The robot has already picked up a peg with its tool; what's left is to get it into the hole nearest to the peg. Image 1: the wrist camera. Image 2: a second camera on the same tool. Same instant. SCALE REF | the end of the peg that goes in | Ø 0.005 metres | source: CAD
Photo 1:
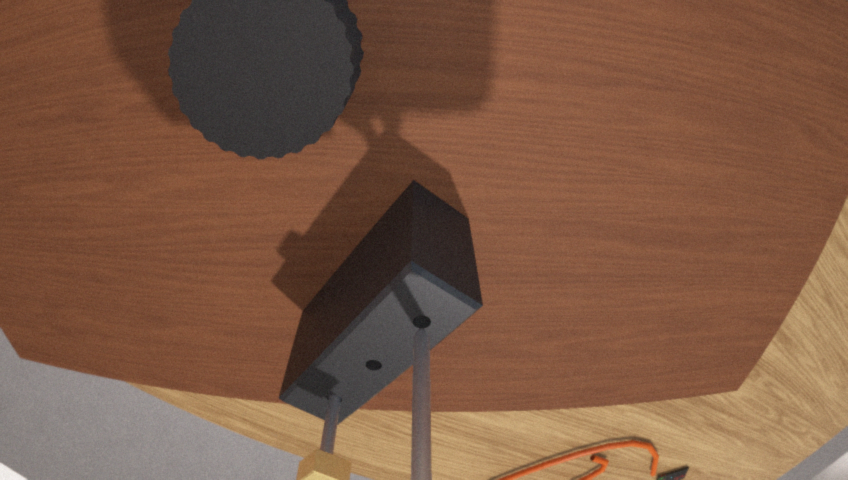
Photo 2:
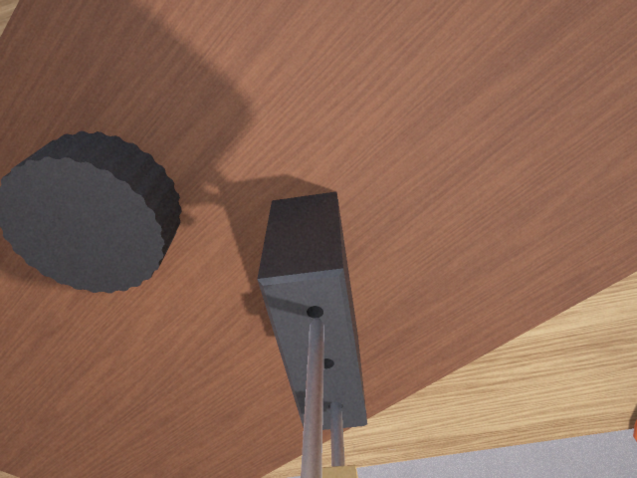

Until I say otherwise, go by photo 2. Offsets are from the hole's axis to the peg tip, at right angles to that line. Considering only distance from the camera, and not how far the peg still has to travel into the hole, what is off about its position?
It is too far from the camera
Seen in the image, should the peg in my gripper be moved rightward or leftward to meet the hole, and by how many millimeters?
Leftward, 0.7 mm
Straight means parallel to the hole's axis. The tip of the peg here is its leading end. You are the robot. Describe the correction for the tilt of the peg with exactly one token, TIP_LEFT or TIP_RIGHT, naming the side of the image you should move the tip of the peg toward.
TIP_LEFT
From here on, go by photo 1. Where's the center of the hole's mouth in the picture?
(421, 322)
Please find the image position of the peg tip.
(421, 331)
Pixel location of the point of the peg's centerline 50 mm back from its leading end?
(421, 470)
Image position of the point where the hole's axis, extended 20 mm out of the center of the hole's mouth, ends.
(421, 369)
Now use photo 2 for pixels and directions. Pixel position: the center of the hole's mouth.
(315, 312)
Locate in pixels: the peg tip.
(317, 319)
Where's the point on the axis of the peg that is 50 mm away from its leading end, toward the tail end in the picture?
(311, 466)
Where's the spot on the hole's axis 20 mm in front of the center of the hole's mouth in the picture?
(314, 358)
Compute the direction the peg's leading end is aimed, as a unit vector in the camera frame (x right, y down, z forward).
[0.02, -0.54, 0.84]
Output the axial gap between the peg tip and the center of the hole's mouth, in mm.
2.9 mm
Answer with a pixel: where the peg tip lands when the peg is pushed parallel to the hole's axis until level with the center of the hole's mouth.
(317, 313)
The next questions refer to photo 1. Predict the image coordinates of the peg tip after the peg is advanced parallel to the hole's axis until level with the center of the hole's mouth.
(421, 324)
